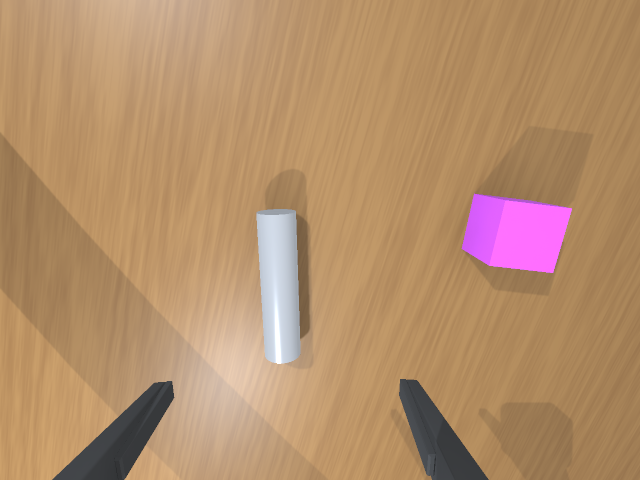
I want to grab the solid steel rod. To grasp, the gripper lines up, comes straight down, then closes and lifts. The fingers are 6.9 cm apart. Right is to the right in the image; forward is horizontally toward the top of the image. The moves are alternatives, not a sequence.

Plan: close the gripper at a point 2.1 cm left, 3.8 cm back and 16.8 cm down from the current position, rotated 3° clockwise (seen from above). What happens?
It slips out of the fingers as they lift.

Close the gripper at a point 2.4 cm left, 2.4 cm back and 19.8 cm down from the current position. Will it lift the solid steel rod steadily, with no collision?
No

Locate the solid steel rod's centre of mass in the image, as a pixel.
[279, 286]

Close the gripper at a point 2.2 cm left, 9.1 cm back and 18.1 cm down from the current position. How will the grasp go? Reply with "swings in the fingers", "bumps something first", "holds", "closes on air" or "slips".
swings in the fingers

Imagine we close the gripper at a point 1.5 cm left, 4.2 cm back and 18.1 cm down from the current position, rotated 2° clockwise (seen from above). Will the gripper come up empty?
No.

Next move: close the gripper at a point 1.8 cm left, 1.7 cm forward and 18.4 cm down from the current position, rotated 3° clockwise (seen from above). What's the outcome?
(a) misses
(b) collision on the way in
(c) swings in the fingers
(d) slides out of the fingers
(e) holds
c
